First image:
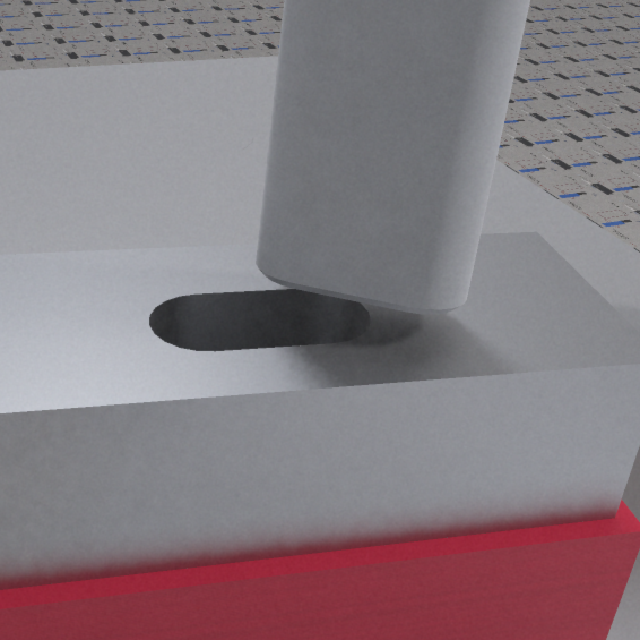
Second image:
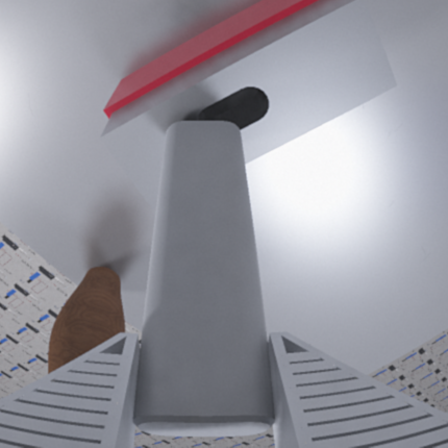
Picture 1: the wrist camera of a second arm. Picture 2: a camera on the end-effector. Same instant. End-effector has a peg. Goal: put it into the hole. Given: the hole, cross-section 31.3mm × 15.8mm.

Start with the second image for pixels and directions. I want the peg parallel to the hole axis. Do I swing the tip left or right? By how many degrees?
2° left
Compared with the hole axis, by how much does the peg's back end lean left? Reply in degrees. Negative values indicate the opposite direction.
2
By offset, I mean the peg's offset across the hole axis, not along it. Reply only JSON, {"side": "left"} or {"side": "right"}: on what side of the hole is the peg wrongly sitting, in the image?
{"side": "left"}
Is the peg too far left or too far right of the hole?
left
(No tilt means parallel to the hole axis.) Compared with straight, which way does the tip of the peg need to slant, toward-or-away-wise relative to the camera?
Away from the camera
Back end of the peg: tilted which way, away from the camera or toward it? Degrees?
Away from the camera, 9°
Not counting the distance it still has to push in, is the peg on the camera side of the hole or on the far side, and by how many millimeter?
On the far side, 6.0 mm.
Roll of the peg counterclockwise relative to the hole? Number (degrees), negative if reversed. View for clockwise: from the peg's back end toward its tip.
-30
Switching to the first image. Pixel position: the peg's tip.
x=358, y=286
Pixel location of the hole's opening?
x=261, y=318
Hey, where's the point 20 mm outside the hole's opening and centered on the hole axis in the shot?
x=270, y=181
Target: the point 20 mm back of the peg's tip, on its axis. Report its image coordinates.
x=381, y=144
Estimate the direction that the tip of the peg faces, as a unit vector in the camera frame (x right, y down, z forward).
[-0.12, 0.89, 0.44]
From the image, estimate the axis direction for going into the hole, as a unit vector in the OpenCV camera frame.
[-0.07, 0.82, 0.57]
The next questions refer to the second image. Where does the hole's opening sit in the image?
x=232, y=114
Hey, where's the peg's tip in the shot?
x=203, y=135
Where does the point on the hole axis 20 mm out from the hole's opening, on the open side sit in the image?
x=237, y=134
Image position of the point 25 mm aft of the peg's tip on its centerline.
x=203, y=174
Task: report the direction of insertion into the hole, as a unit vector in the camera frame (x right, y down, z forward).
[0.00, -0.41, 0.91]
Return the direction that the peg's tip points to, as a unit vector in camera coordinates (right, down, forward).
[0.01, -0.54, 0.84]
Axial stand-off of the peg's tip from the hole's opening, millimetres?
3.7 mm
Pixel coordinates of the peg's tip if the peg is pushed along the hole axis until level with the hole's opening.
x=203, y=131
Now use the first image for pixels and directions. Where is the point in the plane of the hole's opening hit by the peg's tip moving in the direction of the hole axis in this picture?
x=355, y=309
